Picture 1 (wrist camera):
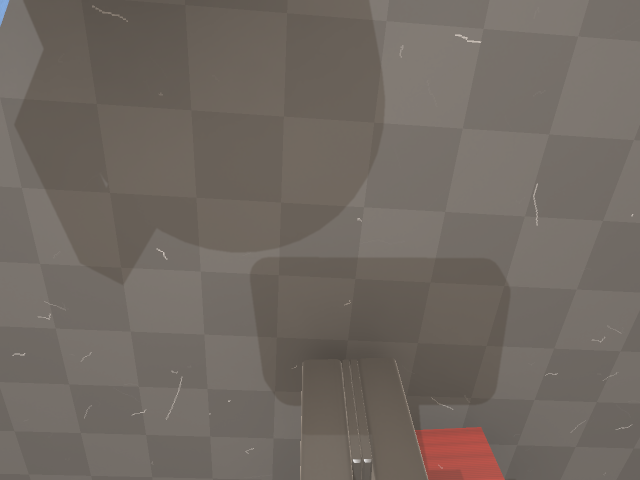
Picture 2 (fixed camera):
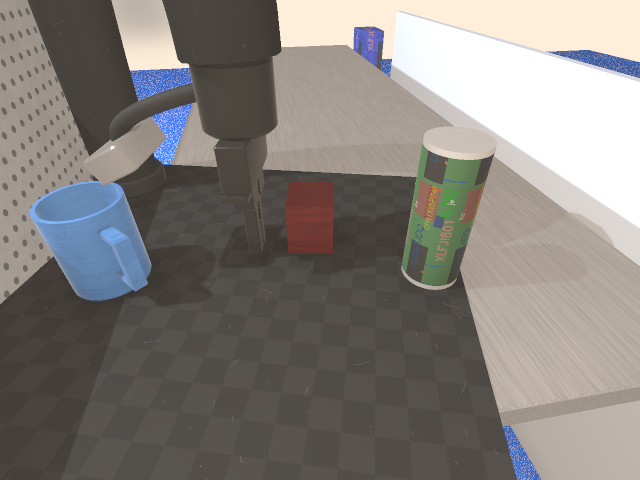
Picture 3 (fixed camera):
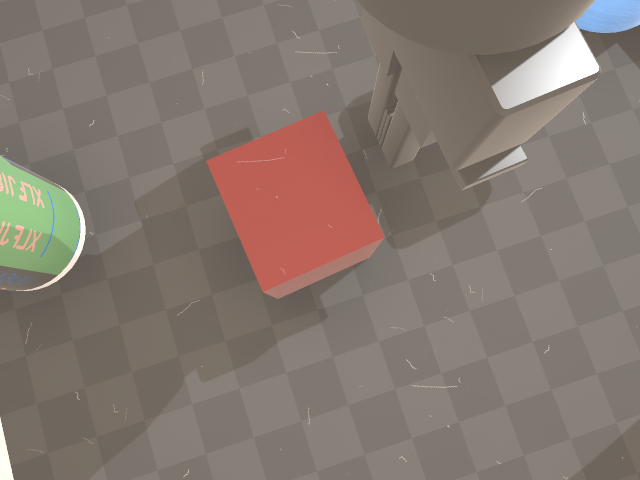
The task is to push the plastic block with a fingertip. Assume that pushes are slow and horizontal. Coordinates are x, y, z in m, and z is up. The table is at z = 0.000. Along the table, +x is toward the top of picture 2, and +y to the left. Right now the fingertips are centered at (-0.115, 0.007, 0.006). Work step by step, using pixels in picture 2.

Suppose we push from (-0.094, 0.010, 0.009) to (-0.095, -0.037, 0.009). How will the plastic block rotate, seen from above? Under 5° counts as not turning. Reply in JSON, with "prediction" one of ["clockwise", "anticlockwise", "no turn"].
Center of mass: (311, 217)
Path: (257, 232) to (300, 232)
The line of the push goes through the center of mass.
That leaves almost no lever to turn it.
Answer: {"prediction": "no turn"}
